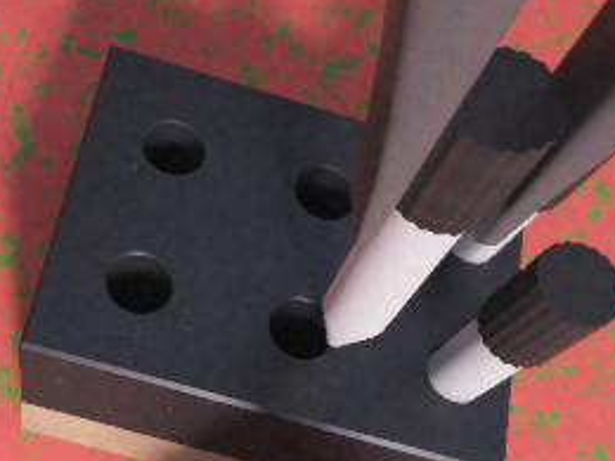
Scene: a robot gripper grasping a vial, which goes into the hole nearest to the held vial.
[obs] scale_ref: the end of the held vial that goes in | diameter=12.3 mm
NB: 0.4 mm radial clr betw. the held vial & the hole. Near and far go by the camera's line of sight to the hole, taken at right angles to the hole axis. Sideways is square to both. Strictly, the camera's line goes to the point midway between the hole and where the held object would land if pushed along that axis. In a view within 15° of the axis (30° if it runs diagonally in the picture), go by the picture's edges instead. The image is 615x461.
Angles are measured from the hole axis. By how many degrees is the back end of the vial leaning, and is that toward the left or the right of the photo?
4°, toward the left.

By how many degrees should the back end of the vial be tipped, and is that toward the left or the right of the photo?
4°, toward the right.

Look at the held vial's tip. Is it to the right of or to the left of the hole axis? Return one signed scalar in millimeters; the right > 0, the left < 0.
6.5

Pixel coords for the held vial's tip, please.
(334, 339)

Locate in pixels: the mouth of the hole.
(301, 328)

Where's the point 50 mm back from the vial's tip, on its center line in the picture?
(481, 131)

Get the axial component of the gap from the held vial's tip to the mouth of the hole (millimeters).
1.5 mm

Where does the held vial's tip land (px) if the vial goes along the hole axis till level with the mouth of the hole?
(331, 343)

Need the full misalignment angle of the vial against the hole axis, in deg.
5 deg
